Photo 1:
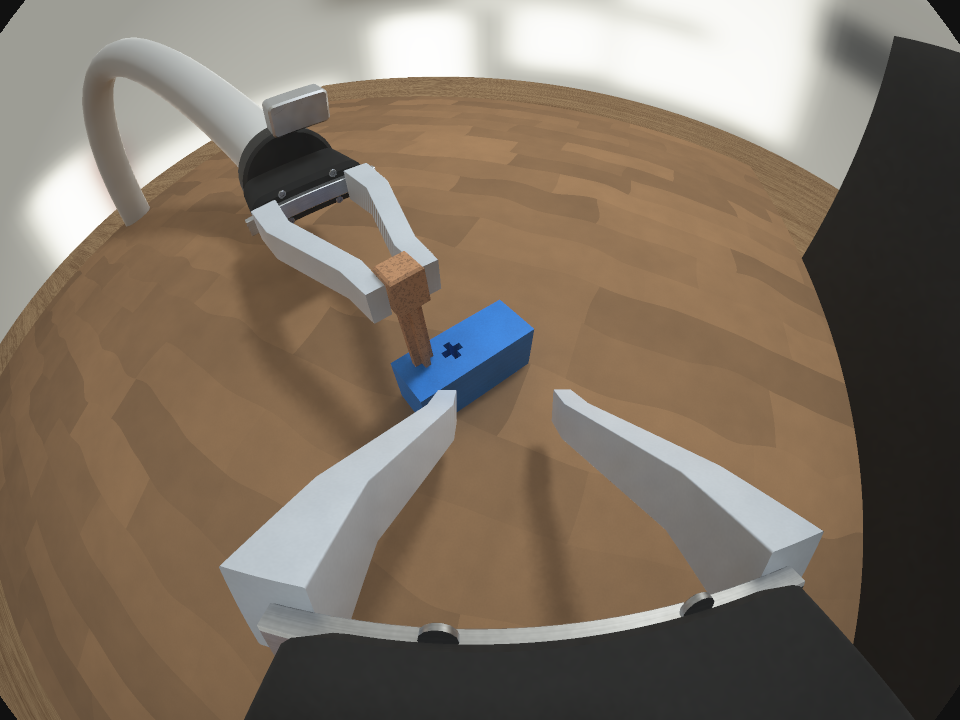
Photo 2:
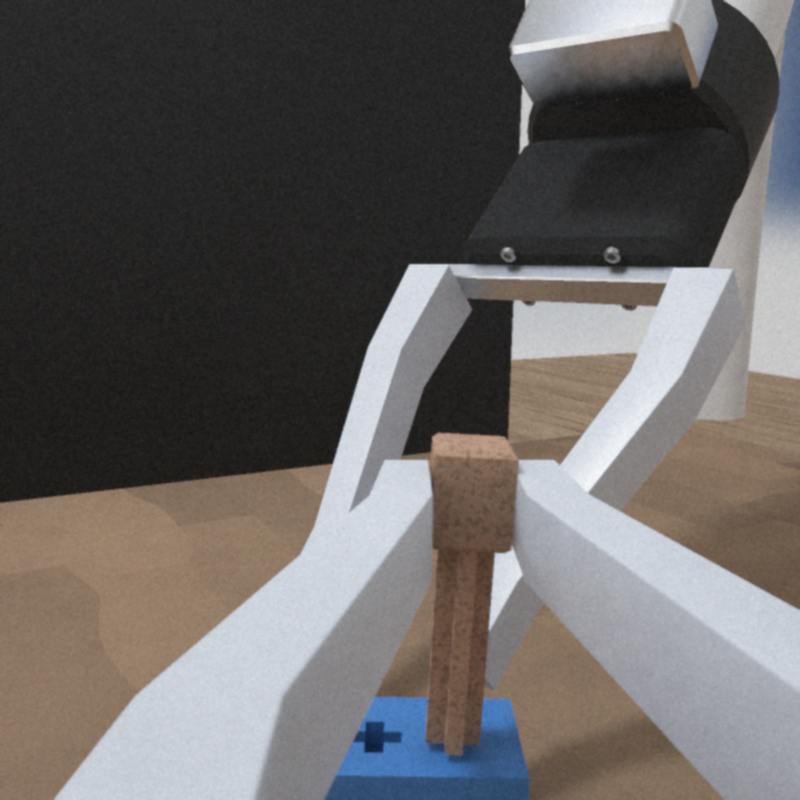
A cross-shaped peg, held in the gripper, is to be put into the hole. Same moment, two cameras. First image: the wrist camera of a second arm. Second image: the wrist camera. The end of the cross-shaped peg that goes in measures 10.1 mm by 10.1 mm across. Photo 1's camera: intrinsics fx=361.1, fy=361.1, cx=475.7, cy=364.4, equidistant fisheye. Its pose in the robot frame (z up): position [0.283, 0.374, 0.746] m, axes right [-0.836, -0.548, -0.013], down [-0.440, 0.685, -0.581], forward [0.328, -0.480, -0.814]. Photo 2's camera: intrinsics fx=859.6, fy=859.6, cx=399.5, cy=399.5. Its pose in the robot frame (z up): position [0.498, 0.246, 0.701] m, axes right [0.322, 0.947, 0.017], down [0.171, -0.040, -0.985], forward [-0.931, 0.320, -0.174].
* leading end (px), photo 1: [423, 359]
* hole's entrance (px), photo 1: [452, 350]
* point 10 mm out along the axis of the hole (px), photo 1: [450, 337]
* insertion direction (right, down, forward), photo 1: [0.01, 0.58, 0.81]
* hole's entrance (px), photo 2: [374, 736]
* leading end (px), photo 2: [452, 740]
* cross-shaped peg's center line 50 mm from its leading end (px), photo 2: [471, 484]
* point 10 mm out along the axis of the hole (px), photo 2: [374, 688]
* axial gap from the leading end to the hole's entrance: 1.5 mm
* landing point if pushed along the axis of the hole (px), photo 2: [451, 747]
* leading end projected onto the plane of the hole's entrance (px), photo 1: [423, 361]
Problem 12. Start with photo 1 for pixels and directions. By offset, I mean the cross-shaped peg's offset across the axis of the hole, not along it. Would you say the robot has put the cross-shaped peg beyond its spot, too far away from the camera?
No
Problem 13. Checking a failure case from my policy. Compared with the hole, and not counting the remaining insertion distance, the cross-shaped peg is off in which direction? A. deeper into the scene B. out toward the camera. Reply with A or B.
B
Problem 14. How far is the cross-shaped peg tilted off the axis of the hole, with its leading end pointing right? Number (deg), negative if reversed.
2
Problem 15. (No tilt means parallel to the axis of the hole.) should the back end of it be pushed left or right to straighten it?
right
